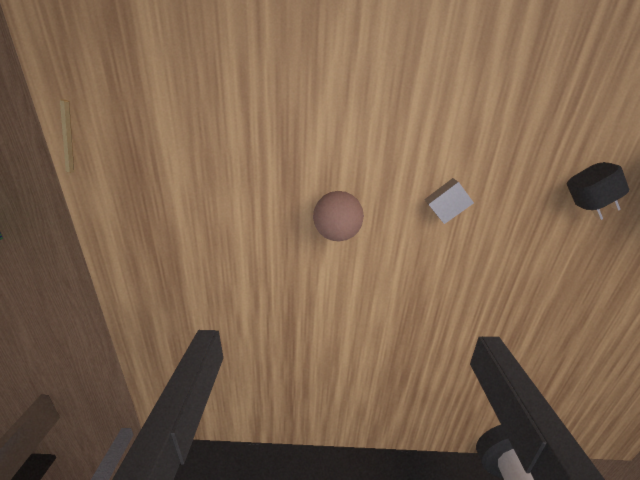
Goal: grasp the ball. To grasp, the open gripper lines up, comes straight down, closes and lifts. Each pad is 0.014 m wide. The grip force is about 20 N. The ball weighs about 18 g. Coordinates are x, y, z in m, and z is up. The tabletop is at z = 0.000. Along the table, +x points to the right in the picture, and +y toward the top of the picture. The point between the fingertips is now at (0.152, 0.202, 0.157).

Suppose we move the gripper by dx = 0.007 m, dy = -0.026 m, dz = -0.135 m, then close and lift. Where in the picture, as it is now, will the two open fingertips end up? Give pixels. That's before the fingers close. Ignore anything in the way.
(285, 242) and (402, 244)

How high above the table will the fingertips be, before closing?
0.022 m

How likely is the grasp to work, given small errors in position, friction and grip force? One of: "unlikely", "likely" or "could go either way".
unlikely
